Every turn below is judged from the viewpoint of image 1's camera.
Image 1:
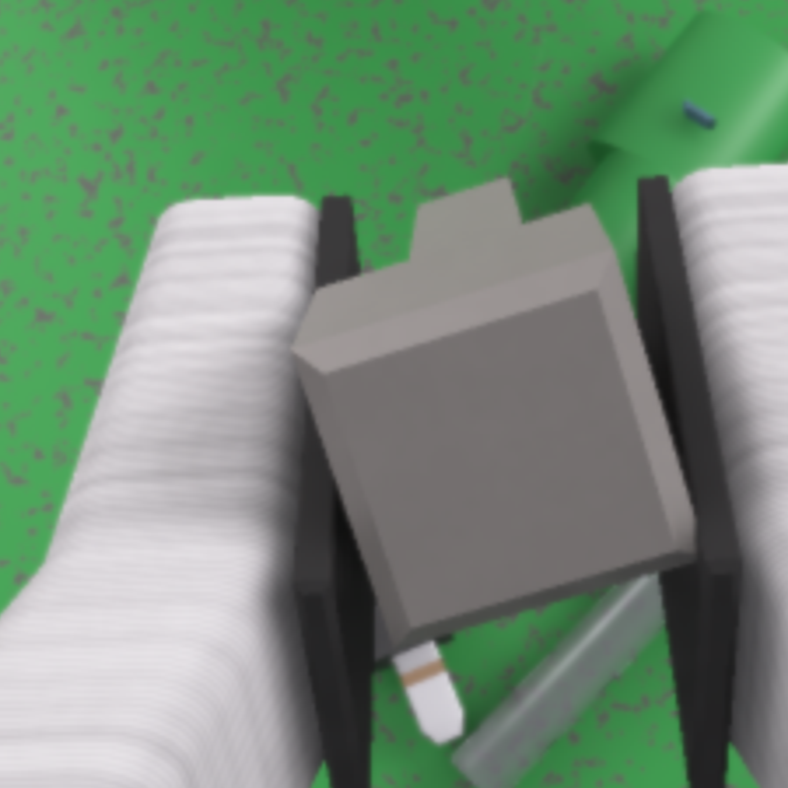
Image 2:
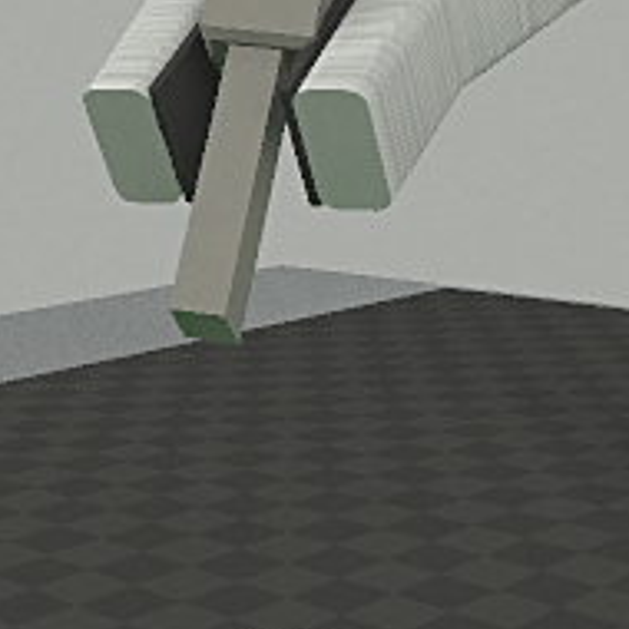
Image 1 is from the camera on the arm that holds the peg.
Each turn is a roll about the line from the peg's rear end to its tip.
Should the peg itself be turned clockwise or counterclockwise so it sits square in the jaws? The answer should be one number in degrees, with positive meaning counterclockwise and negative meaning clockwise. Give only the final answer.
-14
